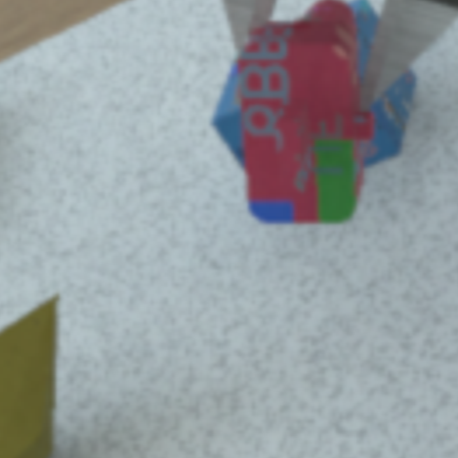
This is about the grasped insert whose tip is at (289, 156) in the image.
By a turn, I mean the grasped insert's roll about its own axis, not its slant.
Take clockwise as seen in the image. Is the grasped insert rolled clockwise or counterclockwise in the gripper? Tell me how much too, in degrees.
17.0° counterclockwise
